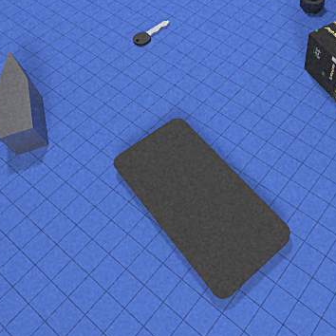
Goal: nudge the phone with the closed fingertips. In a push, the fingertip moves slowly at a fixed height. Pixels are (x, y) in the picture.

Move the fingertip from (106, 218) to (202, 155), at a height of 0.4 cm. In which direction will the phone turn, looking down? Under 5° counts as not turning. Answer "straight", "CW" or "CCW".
CW
